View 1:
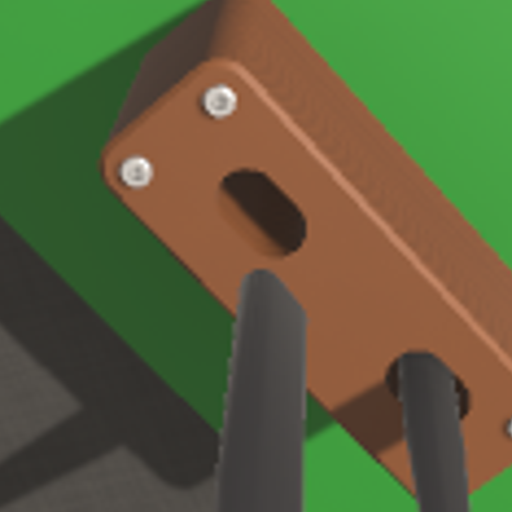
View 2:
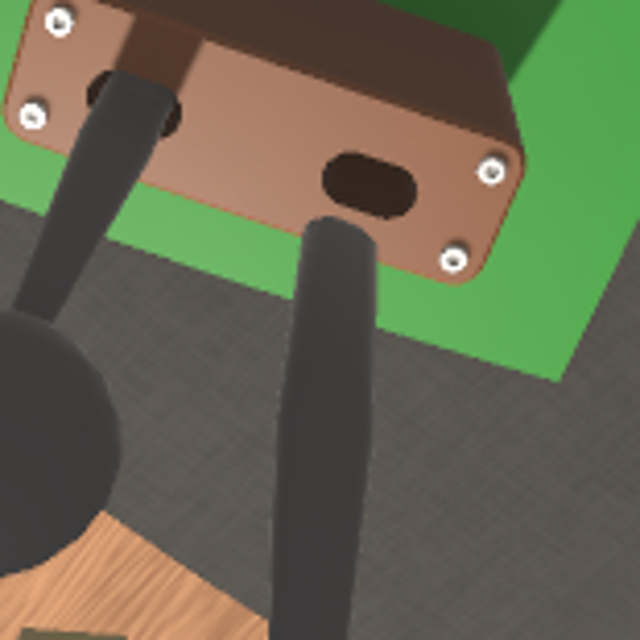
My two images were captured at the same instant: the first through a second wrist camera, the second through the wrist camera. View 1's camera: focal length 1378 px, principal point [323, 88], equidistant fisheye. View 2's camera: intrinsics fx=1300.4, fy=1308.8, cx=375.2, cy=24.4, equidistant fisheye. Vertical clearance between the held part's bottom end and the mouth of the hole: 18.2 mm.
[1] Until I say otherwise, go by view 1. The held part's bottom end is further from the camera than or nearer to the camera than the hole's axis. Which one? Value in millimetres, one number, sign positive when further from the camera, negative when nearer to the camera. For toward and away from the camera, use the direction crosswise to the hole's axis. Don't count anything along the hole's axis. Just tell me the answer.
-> 3
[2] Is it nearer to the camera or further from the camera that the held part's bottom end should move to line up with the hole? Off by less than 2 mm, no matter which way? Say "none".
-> Nearer
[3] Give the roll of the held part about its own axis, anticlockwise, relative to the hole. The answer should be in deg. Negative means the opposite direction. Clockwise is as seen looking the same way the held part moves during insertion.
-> -3
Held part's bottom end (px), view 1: [274, 290]
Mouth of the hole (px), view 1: [261, 214]
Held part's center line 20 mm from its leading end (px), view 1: [269, 363]
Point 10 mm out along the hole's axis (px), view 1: [257, 242]
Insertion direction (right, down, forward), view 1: [0.00, -0.30, 0.95]
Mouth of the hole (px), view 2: [369, 186]
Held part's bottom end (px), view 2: [341, 229]
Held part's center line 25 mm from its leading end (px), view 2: [333, 319]
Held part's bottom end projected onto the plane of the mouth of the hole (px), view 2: [344, 176]
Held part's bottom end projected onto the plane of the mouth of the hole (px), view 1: [279, 234]
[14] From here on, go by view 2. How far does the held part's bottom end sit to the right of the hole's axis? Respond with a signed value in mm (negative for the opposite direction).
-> -4
